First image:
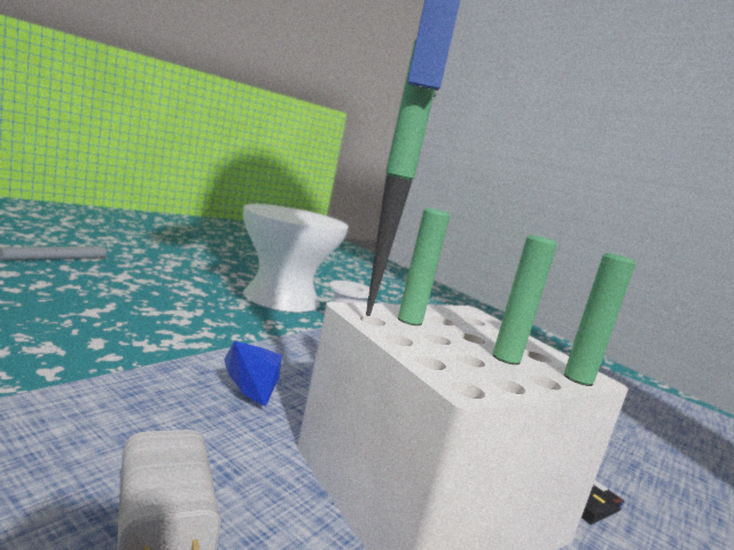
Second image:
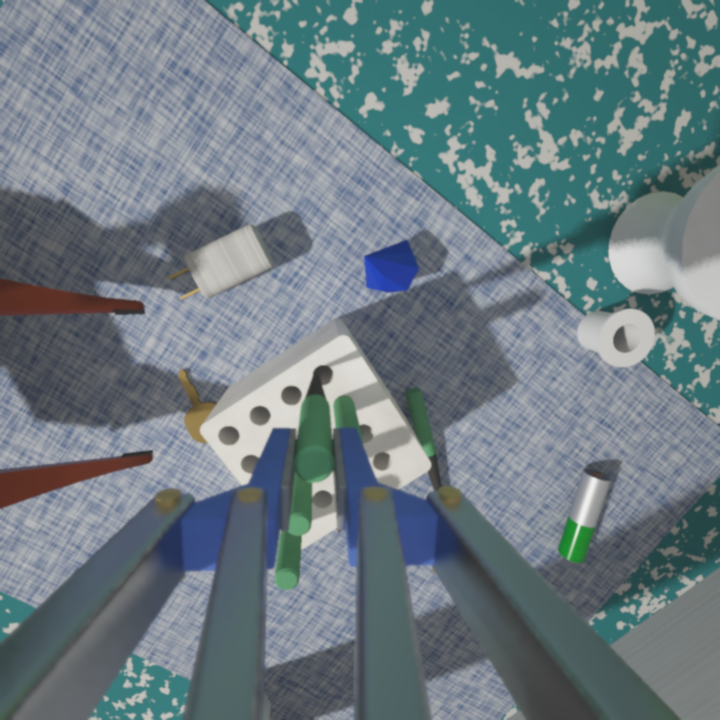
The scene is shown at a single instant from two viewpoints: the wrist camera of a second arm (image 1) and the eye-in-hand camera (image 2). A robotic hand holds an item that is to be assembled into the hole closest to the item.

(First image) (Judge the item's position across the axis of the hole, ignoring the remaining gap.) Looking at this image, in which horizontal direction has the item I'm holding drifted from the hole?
To the left.

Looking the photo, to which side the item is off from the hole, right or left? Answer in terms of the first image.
Left

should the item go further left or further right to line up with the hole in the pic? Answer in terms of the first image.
further right

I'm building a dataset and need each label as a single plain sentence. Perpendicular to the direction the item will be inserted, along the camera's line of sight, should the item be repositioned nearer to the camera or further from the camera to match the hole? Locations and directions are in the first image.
It should be repositioned further from the camera.
